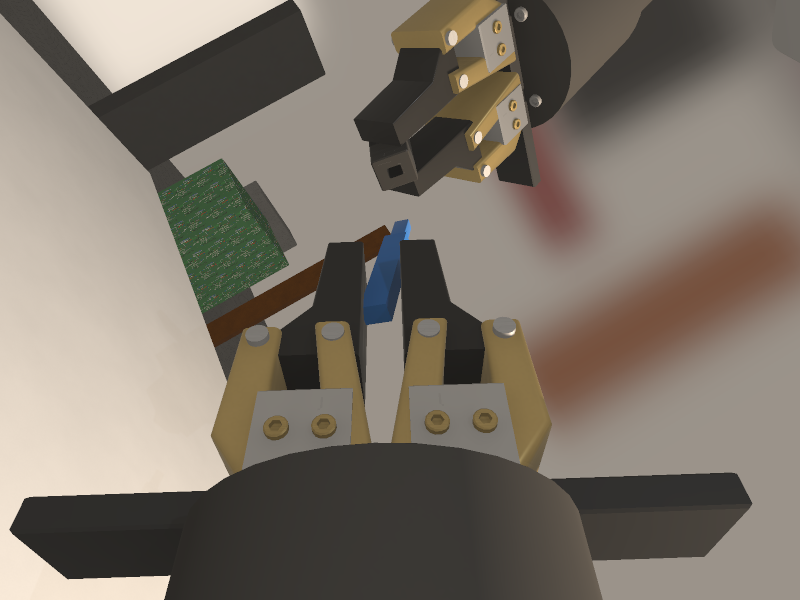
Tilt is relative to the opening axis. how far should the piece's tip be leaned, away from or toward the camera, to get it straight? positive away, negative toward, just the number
-9.1°

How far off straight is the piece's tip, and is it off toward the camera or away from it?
9.1°, away from the camera

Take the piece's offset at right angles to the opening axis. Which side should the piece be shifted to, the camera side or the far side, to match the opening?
The camera side, 1.6 mm.

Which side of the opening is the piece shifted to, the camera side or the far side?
The far side, 1.6 mm.

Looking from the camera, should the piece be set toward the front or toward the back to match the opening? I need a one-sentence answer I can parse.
It should be set toward the front.

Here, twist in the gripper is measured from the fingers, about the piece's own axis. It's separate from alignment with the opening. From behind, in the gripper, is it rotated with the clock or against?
against

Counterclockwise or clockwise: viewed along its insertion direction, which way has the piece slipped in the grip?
It has slipped counterclockwise in the grip.

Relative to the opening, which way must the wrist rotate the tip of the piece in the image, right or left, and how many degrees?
Left, 12.3 degrees

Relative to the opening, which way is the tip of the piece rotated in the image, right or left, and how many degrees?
Right, 12.3 degrees
